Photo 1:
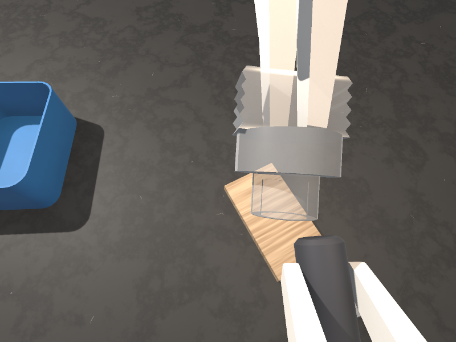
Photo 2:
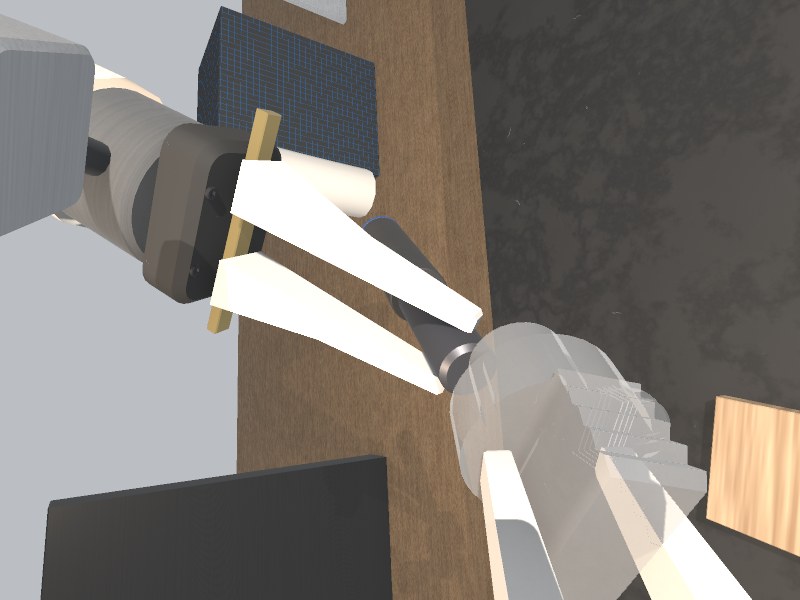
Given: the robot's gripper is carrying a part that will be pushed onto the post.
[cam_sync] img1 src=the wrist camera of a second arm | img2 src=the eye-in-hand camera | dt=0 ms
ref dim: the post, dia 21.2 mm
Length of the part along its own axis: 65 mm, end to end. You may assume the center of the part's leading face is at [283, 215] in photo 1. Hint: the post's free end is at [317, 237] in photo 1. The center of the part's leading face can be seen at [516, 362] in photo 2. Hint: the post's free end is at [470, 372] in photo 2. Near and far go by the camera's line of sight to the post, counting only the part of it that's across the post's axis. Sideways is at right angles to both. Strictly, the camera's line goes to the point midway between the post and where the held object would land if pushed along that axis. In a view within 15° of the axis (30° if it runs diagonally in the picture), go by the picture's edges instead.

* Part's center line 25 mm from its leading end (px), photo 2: [540, 418]
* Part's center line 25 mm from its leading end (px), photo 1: [286, 162]
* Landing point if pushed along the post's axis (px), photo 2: [502, 345]
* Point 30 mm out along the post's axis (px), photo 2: [508, 430]
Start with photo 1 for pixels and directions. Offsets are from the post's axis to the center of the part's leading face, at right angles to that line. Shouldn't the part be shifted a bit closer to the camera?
Yes
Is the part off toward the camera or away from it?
away
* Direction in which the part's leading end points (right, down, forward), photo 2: [-0.04, -0.49, 0.87]
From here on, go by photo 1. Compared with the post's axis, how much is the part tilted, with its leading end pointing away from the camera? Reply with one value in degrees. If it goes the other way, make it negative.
6
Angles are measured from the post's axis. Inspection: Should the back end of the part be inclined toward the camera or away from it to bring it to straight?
The back end should be inclined 6° away from the camera.
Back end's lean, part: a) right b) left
a
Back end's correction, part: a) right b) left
b
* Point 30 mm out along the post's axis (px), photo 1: [308, 170]
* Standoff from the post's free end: 10.5 mm
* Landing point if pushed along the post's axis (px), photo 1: [286, 238]
